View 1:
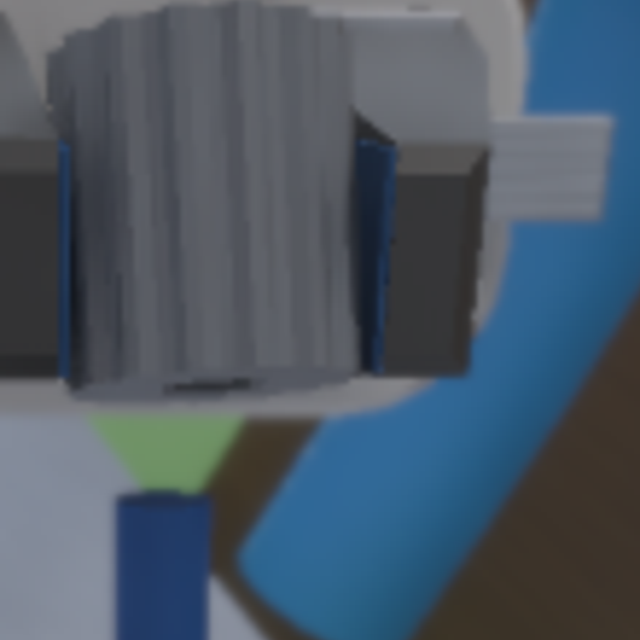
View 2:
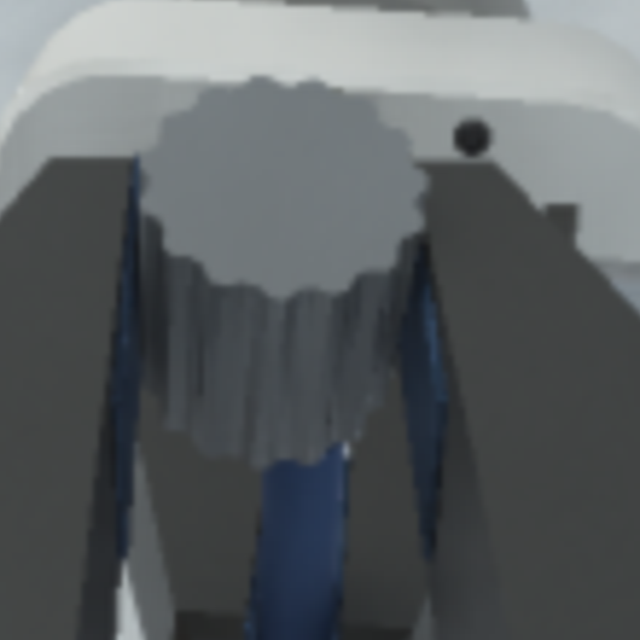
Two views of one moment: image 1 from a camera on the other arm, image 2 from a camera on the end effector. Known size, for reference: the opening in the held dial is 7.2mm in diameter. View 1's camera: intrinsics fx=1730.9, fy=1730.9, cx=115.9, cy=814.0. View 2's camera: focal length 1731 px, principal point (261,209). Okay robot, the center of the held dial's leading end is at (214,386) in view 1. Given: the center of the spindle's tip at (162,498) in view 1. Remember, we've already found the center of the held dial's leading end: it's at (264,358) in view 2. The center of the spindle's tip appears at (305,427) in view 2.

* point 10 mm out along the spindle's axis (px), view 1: (164,352)
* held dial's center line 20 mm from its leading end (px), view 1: (198,84)
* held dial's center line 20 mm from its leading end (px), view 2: (281,199)
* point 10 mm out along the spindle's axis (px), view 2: (309,335)
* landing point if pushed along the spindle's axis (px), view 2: (262,428)
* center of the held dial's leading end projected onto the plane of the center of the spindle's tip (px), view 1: (212,497)
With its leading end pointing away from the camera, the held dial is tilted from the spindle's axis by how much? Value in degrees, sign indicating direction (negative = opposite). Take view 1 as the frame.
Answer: -14
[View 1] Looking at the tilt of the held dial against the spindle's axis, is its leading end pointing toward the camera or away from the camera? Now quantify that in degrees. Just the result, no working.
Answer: toward, 14°
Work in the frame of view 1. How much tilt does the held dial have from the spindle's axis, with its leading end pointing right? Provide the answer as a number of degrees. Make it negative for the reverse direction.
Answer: 4
